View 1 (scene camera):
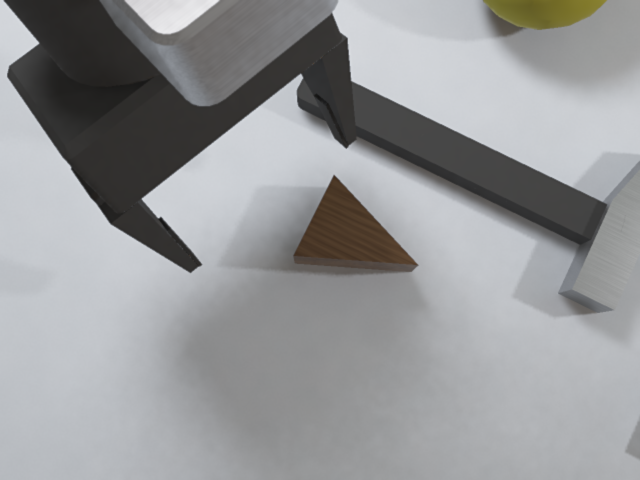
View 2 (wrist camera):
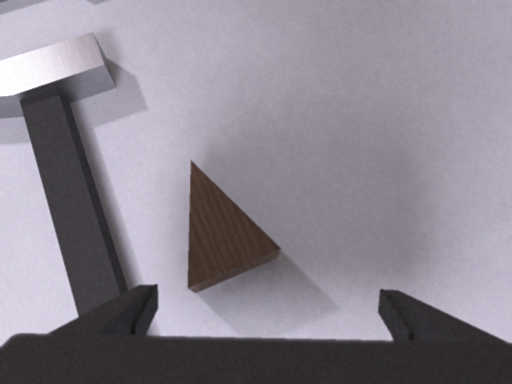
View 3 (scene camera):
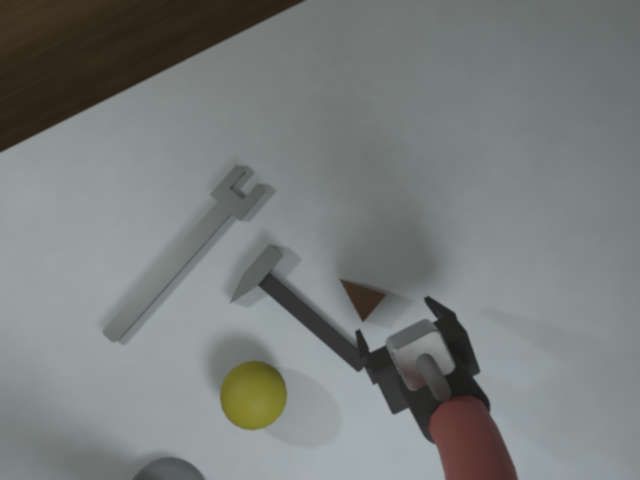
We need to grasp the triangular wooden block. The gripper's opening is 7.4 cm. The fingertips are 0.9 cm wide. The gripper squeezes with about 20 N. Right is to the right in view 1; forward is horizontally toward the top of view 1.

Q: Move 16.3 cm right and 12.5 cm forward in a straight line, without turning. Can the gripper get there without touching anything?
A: No.
